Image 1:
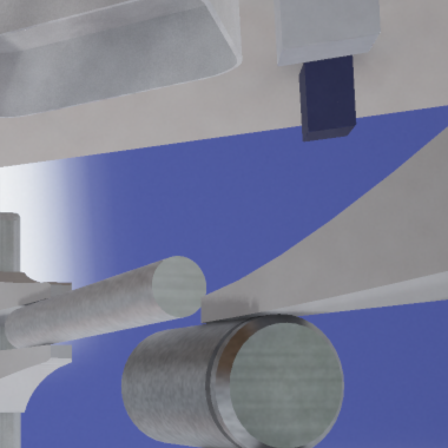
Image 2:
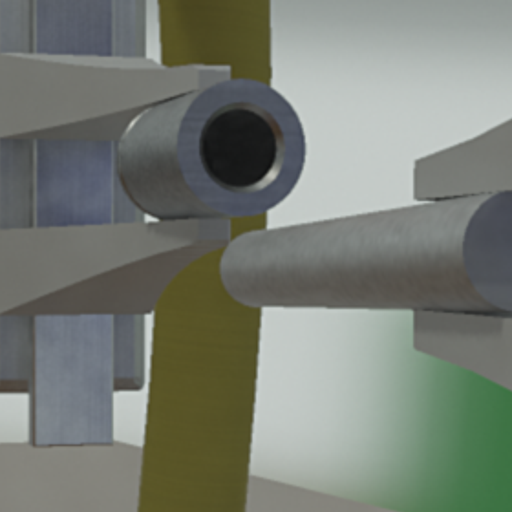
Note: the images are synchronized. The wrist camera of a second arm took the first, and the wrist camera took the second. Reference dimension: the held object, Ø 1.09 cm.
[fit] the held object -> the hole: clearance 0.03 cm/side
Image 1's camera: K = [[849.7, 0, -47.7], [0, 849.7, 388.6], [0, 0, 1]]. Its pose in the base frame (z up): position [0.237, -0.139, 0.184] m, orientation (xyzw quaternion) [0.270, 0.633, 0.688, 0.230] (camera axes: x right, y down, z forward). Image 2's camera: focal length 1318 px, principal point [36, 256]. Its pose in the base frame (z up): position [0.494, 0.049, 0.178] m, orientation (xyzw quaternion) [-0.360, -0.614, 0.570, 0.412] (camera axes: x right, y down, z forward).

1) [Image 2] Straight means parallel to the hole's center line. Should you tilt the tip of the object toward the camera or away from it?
toward
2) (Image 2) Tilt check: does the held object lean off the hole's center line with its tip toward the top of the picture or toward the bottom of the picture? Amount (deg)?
down, 2°
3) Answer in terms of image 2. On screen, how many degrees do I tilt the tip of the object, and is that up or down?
2°, up
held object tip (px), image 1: [179, 286]
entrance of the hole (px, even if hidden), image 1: [174, 386]
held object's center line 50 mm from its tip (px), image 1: [63, 317]
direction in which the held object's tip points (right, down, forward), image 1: [0.28, -0.03, -0.96]
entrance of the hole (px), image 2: [242, 147]
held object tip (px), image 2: [257, 269]
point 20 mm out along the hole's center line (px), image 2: [298, 135]
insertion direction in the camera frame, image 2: [-0.22, 0.00, 0.98]
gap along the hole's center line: 1 mm
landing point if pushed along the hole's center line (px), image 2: [253, 269]
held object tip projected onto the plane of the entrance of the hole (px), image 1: [183, 285]
